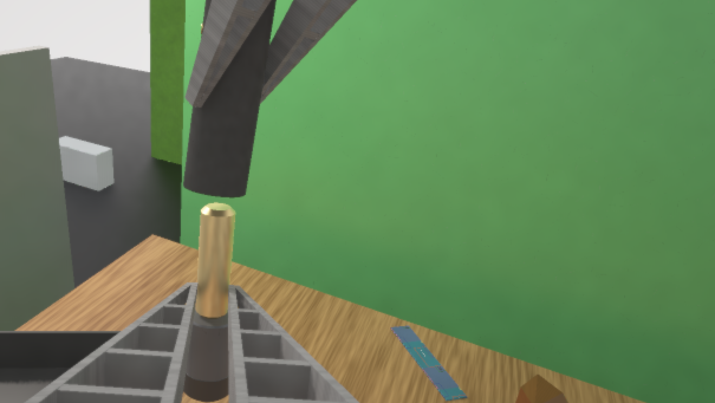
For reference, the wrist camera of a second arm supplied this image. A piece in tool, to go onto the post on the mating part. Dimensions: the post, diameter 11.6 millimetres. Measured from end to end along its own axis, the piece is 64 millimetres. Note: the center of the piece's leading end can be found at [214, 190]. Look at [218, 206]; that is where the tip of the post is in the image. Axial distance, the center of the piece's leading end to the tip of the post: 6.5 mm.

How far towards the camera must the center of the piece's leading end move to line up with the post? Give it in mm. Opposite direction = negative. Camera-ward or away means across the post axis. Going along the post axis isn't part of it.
-3.5
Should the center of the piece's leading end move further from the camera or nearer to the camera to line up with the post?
further
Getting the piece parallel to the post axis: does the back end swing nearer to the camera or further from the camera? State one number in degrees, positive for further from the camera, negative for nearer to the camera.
-4.4
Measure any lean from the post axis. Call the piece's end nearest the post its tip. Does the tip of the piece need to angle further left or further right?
Further right
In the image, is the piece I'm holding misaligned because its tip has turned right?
No
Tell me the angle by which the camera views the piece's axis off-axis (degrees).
79.1
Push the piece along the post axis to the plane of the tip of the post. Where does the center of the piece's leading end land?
[213, 209]
